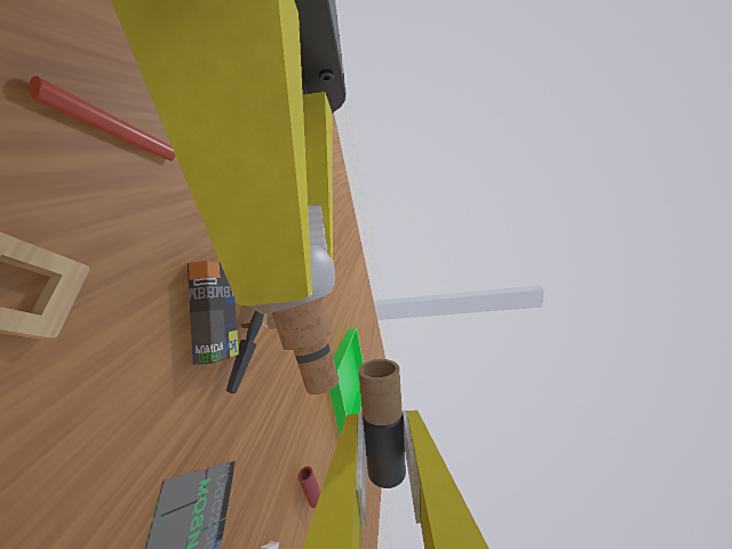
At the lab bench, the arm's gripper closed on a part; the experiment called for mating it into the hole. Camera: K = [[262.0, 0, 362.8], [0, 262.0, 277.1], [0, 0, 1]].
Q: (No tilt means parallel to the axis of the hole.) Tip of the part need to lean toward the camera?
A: No
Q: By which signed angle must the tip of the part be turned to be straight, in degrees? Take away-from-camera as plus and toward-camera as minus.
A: +5°
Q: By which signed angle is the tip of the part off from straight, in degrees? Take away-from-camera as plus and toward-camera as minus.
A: -5°
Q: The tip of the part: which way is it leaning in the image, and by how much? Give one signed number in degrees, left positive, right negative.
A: -11°
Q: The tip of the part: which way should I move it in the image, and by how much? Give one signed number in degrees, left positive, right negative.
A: 11°
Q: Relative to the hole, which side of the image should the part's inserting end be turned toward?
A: Left
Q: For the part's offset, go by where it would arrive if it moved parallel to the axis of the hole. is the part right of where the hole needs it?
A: no
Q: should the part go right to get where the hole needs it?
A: yes
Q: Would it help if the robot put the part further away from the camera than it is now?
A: Yes
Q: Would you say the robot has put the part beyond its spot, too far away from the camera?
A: No
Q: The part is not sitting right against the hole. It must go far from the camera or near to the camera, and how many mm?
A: Far from the camera, by 8.9 mm.
